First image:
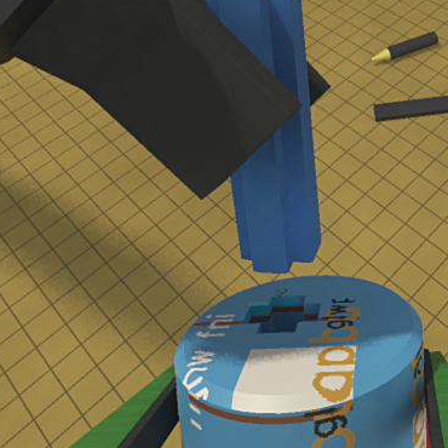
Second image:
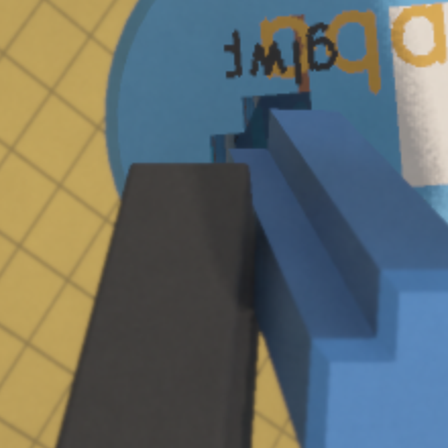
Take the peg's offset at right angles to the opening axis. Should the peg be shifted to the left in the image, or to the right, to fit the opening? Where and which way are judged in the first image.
It should be shifted to the left.
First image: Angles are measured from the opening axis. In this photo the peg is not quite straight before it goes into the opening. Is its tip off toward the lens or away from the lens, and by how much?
Away from the lens, 11°
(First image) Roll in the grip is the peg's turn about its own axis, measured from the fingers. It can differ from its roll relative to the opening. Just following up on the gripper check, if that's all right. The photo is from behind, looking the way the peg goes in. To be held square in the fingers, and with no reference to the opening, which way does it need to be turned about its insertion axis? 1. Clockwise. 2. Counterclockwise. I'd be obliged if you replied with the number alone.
2
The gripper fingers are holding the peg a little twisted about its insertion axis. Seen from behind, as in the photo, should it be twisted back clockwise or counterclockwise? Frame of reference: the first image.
Counterclockwise
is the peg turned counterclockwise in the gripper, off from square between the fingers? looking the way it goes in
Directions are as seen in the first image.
no
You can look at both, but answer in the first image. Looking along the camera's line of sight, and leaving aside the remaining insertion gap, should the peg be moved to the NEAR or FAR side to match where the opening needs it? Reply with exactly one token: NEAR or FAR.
FAR
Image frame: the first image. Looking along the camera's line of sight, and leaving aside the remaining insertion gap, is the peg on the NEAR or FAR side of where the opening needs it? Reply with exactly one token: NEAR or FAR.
NEAR
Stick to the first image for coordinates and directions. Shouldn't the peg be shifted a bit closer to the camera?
No
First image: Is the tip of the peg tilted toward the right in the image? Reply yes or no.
yes
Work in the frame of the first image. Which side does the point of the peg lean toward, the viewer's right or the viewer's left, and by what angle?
The viewer's right, 2°
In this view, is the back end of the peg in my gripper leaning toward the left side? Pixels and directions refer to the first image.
Yes
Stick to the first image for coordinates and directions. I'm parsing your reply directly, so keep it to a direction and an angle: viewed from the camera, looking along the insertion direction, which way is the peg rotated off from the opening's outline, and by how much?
clockwise 8°
